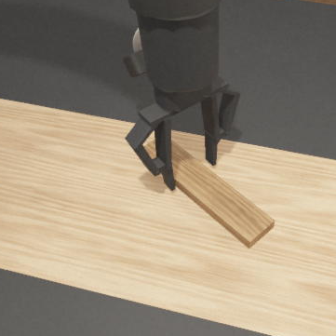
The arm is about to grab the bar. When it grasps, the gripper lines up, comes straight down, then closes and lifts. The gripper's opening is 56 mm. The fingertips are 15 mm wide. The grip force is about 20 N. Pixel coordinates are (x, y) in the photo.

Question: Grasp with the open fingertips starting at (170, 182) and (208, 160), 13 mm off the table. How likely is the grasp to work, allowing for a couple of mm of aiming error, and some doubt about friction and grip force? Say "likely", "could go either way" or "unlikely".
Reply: could go either way
